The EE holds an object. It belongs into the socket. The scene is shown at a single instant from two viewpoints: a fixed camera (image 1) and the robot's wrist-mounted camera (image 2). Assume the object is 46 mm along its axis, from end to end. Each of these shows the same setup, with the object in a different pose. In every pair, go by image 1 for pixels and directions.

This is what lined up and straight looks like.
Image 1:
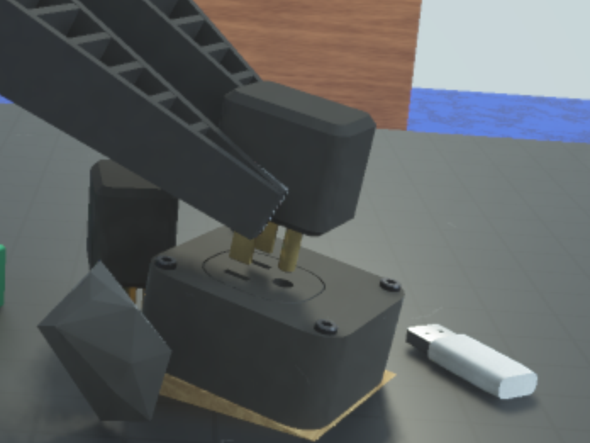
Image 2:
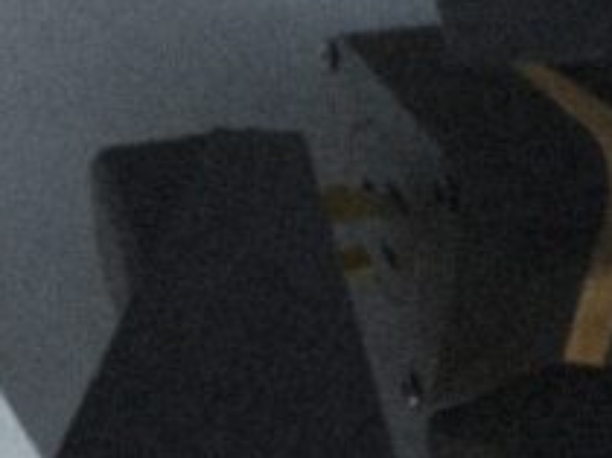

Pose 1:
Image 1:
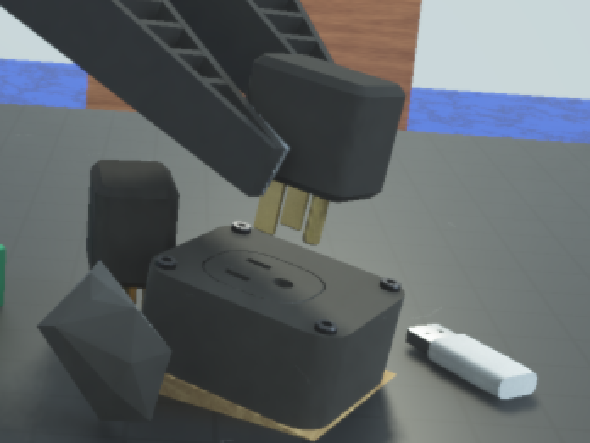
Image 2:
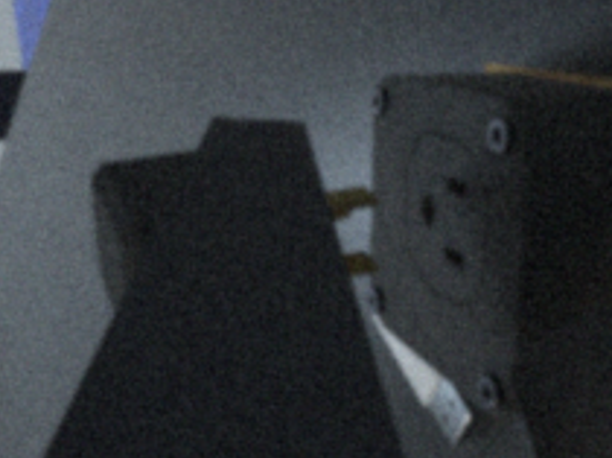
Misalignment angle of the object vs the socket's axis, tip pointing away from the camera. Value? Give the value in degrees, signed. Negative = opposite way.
-5.0

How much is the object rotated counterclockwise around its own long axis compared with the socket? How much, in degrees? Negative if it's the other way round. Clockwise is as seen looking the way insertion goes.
-8.9

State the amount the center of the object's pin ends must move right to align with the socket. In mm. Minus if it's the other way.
-5.2

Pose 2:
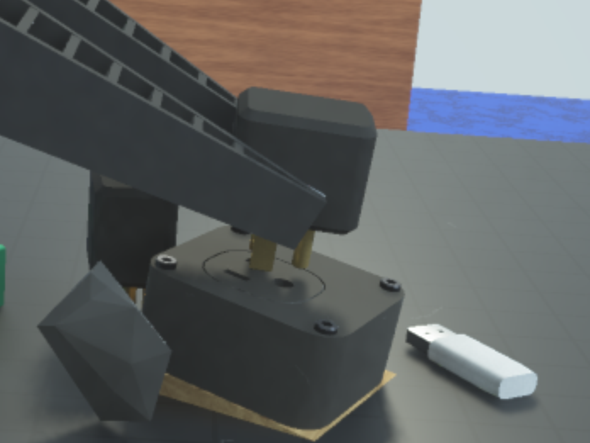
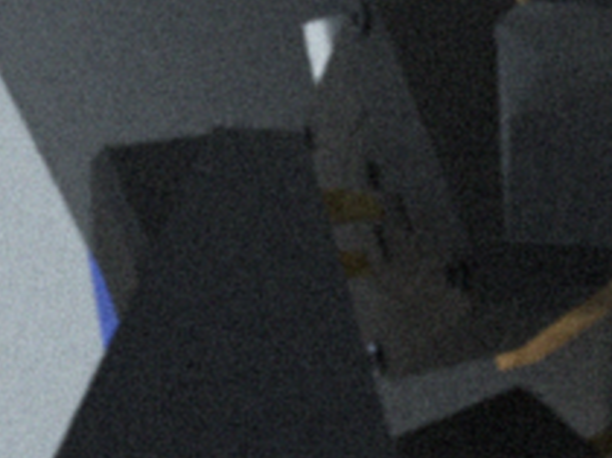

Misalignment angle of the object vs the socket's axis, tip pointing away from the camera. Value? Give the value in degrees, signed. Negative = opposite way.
2.8

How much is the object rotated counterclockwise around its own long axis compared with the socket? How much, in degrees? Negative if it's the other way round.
28.8

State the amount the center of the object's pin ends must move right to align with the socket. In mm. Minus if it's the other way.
-3.1

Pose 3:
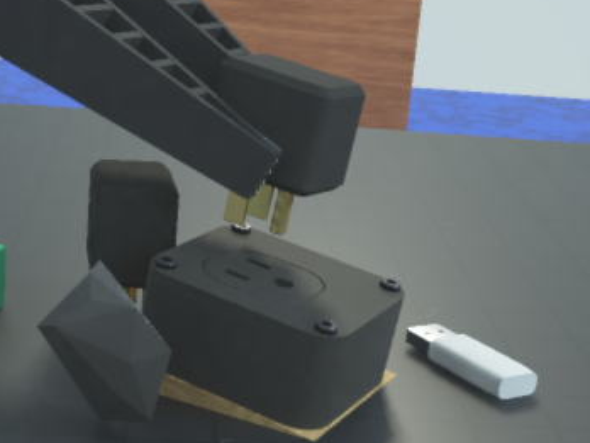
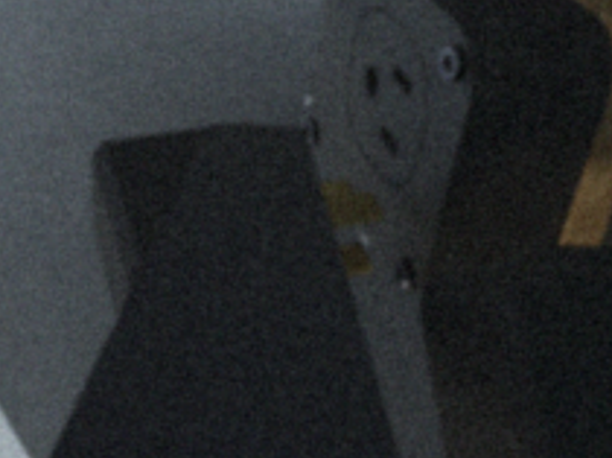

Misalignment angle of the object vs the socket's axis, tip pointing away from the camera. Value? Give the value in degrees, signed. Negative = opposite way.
-3.2

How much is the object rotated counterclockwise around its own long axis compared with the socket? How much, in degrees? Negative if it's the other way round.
-5.1

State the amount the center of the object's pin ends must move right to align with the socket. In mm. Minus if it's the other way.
4.1
